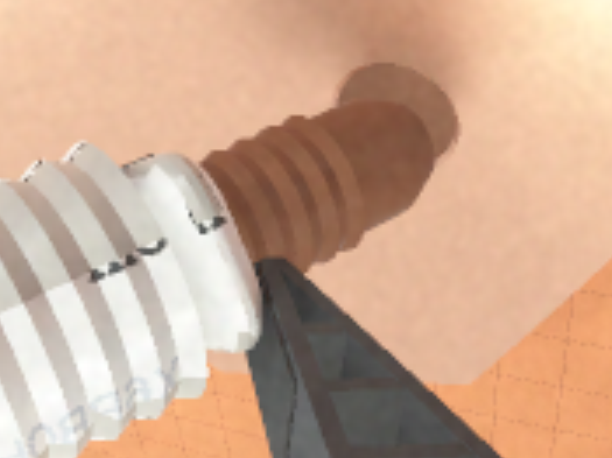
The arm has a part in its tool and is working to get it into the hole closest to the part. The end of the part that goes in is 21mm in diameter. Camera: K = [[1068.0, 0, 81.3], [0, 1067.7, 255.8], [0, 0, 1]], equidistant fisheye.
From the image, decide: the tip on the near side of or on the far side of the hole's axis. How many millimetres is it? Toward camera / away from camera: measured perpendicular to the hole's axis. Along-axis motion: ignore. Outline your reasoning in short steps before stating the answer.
Tip at [407, 141], hole at [394, 120]
Gap along the axis ≈ 8.0 mm
Pushed straight in, it lands at [419, 115]
Its miss has a component of 15.0 px to the near side
Scale that way ≈ 4.39 px/mm
Offset = 15.0 / 4.39 = 3.4 mm
=> 3.4 mm to the near side
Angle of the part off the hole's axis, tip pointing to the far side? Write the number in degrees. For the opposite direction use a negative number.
-12
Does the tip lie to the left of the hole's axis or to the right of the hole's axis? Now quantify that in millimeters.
3.7 mm right
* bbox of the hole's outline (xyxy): [336, 68, 453, 169]
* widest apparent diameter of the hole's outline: 122 px
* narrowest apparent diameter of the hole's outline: 95 px
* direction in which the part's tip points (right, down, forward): [0.88, -0.41, 0.24]
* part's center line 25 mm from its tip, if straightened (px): [365, 235]
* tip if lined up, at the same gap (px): [382, 146]
